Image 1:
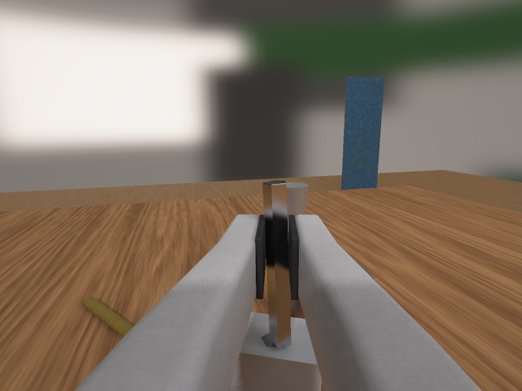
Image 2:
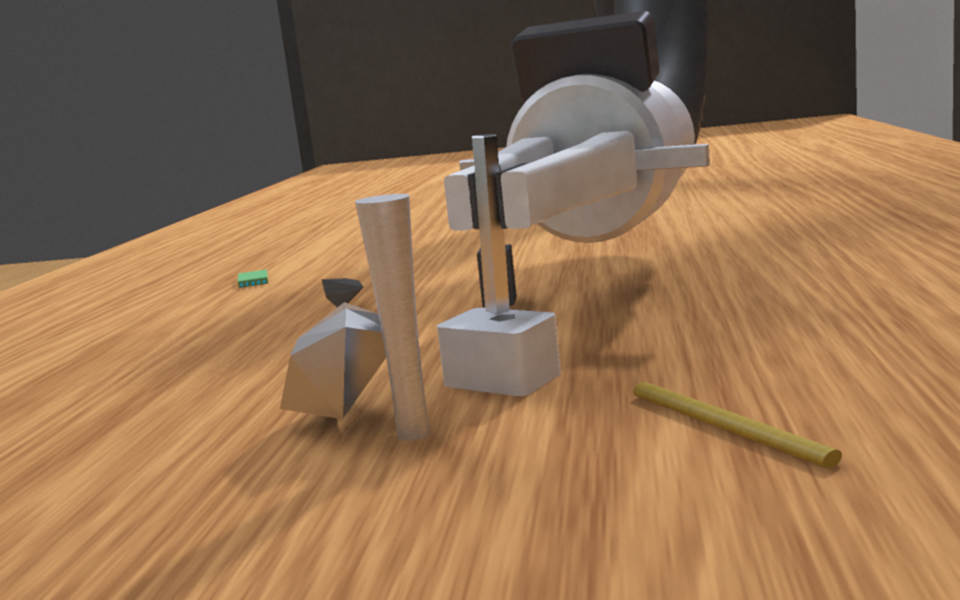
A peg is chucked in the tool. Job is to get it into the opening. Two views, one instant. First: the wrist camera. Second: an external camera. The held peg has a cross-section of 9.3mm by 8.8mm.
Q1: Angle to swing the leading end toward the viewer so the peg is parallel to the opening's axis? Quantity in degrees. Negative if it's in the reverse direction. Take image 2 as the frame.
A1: 1
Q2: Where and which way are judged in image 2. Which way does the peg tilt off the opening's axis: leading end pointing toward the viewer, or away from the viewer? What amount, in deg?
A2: 1 deg away
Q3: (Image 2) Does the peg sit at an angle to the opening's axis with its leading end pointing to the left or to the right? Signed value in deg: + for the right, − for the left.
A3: -2
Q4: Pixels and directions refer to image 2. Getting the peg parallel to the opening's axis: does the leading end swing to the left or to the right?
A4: right
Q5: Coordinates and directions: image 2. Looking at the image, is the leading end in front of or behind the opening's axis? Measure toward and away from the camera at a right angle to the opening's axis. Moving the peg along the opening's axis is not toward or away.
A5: behind
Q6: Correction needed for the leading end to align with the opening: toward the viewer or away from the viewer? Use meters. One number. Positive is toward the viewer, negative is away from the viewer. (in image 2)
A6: 0.004
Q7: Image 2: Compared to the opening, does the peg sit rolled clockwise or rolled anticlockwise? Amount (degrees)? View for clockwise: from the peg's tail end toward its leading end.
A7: 10 deg anticlockwise
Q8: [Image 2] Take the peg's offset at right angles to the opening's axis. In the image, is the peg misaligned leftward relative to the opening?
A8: Yes
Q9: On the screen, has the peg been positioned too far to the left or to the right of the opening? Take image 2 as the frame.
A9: It has been positioned too far to the left.
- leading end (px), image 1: (281, 340)
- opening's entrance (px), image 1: (273, 339)
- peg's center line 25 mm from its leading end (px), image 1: (279, 285)
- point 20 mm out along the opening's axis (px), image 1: (273, 297)
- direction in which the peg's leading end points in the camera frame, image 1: [0.05, 0.98, 0.21]
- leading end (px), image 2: (497, 310)
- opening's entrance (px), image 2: (503, 317)
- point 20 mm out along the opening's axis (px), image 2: (497, 266)
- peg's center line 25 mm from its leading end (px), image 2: (493, 247)
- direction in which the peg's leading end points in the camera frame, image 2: [0.08, 0.96, 0.26]
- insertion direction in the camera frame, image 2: [0.11, 0.97, 0.24]
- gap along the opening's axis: 0.002 m
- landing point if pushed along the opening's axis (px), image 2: (498, 315)
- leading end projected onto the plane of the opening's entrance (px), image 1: (281, 344)
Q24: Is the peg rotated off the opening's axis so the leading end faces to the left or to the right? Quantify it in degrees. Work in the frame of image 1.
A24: 2 deg right
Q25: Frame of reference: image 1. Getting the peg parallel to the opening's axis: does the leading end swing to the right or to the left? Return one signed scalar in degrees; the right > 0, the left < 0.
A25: -2
